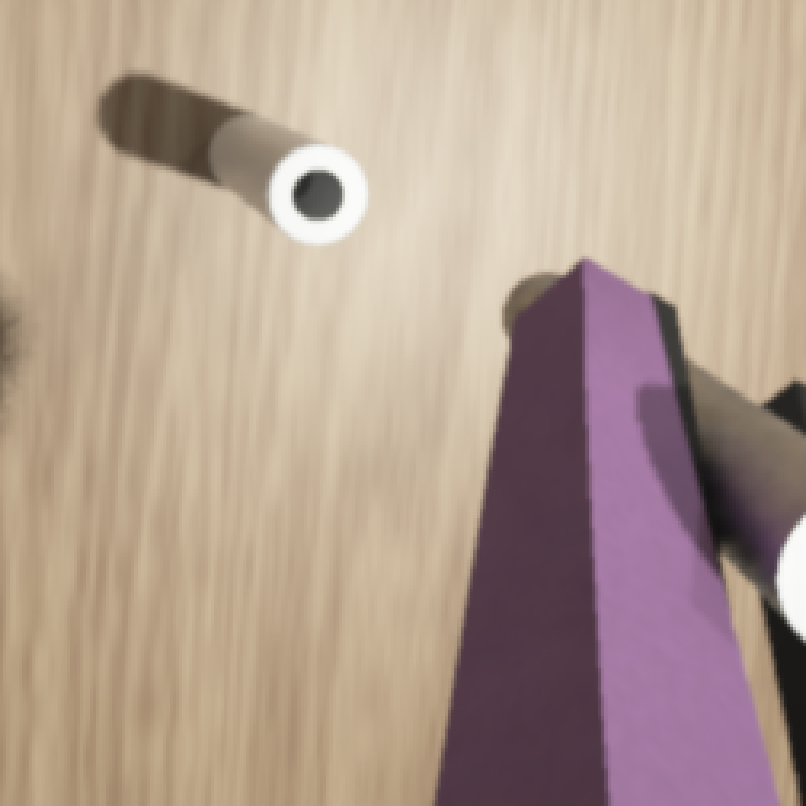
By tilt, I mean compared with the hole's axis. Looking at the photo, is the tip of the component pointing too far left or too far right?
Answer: It's pointing too far right.
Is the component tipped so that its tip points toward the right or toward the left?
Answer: Its tip points toward the right.
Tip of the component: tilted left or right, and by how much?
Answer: Right by 7°
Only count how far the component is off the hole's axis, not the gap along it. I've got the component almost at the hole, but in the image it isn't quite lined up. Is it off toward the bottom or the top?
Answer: top
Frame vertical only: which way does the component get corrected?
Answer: Toward the bottom
